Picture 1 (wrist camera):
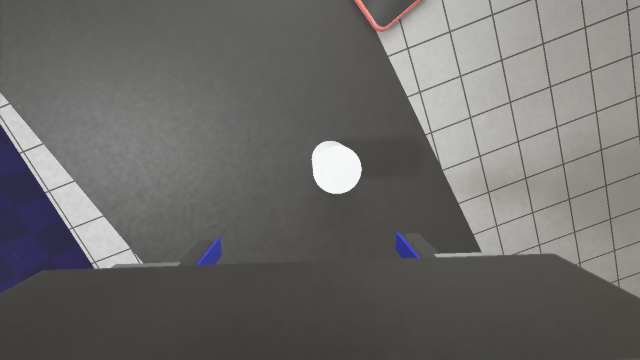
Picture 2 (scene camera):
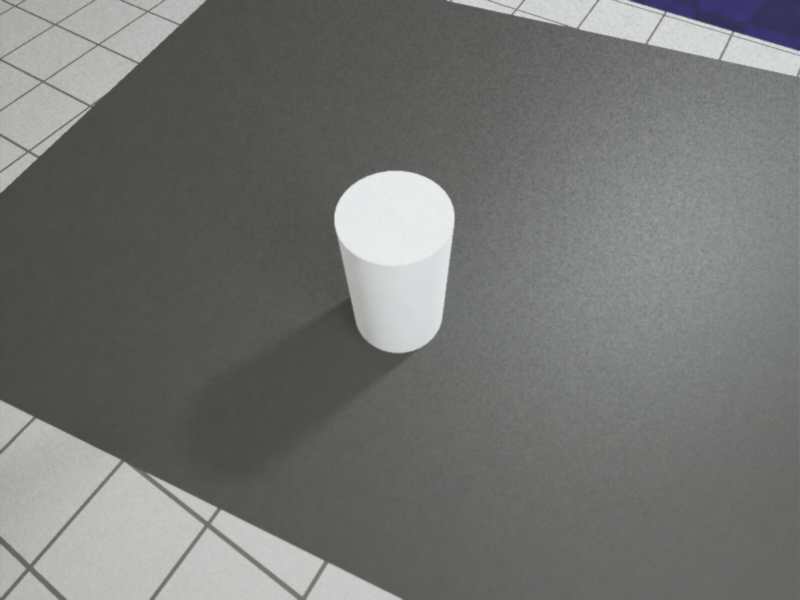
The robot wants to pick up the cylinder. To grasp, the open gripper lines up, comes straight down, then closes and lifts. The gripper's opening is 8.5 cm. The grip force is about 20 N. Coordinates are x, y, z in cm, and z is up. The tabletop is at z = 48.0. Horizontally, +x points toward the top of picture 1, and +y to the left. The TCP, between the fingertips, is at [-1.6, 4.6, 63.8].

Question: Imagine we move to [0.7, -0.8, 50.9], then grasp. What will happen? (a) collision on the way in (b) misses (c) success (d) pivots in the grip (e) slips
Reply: a

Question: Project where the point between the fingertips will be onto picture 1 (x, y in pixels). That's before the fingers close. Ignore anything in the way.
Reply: [363, 160]

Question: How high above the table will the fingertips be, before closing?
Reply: 2.9 cm

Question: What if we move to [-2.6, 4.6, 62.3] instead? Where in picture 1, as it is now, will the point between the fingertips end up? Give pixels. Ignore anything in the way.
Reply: [309, 247]

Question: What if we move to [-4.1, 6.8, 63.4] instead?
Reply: [267, 285]

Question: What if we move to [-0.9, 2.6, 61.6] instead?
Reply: [344, 213]

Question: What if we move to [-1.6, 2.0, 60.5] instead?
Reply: [351, 218]

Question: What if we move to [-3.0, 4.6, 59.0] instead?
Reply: [309, 230]

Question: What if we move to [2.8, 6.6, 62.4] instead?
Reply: [269, 150]

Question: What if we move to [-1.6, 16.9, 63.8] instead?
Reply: [44, 249]

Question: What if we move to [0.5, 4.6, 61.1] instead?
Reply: [309, 187]
